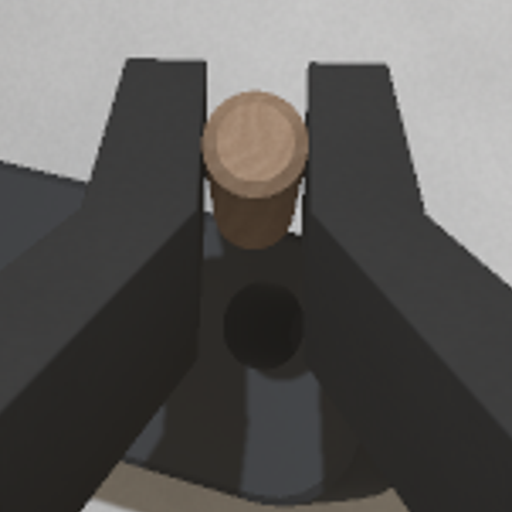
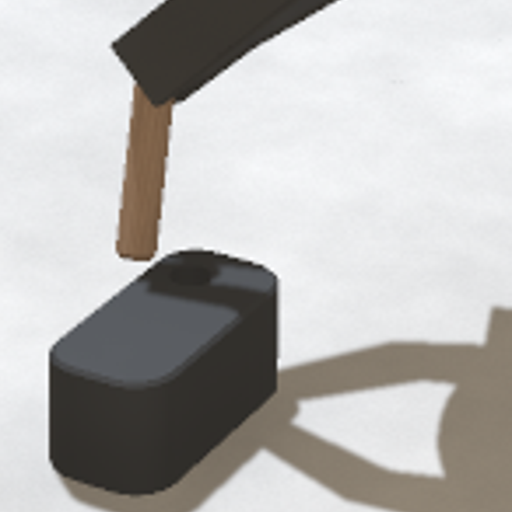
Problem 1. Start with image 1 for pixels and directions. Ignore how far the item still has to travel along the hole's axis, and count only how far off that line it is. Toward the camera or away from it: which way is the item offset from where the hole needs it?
Away
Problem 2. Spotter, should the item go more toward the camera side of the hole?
Yes
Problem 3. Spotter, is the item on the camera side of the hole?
No
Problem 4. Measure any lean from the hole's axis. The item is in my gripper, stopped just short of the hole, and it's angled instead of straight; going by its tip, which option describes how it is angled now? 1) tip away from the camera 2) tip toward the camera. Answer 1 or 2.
1
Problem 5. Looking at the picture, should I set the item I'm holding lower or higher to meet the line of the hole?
lower
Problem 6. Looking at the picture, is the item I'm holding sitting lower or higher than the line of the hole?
higher
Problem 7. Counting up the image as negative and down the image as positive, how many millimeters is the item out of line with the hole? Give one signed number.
-11 mm
